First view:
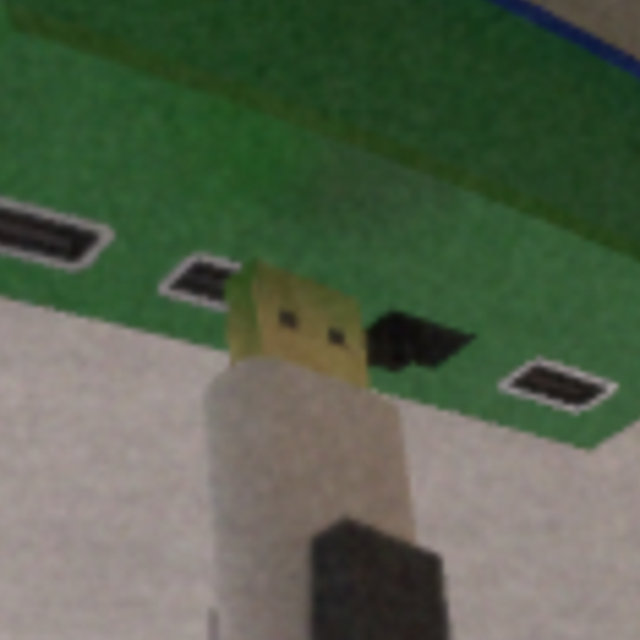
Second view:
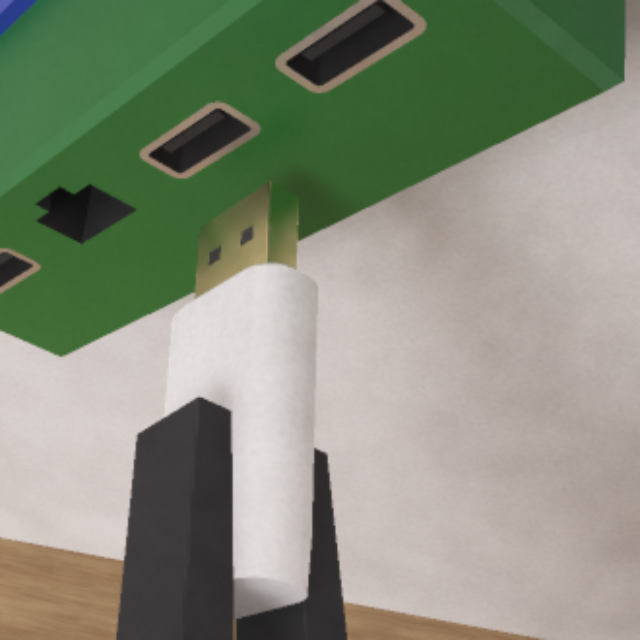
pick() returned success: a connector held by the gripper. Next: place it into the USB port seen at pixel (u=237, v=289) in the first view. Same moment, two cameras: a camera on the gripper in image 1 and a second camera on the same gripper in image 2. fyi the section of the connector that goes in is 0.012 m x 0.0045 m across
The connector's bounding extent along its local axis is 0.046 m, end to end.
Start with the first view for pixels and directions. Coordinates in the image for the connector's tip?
(292, 290)
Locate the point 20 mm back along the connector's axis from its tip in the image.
(311, 482)
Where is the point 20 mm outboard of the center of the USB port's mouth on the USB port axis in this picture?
(268, 473)
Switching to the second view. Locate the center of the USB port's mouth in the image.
(198, 142)
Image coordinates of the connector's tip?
(248, 212)
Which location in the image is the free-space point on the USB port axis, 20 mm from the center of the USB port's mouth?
(175, 300)
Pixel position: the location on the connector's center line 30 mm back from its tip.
(234, 451)
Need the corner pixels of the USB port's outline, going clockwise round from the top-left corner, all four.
(146, 154), (218, 106), (253, 128), (180, 174)
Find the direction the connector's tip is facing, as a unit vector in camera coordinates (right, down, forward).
[0.10, -0.91, 0.39]
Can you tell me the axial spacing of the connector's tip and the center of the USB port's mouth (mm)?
5.4 mm
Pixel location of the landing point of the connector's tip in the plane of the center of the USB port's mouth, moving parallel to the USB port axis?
(253, 171)
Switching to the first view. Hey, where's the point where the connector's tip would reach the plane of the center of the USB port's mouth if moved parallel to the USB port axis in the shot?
(282, 242)
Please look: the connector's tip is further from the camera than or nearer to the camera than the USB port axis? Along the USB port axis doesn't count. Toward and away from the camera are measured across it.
nearer
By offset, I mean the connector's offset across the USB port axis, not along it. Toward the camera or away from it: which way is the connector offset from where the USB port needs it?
Toward
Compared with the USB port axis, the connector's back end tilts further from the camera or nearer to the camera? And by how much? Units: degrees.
nearer, 3°
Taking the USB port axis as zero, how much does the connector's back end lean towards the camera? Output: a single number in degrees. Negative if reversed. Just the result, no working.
3
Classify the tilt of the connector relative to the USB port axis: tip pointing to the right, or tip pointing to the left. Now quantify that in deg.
right, 4°
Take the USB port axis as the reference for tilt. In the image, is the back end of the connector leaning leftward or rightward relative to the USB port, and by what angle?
Leftward, 4°
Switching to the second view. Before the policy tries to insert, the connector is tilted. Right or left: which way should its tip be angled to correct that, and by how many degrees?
Right, 3 degrees
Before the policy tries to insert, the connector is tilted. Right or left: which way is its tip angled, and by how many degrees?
Left, 3 degrees
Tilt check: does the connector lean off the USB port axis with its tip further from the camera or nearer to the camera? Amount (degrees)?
further, 4°
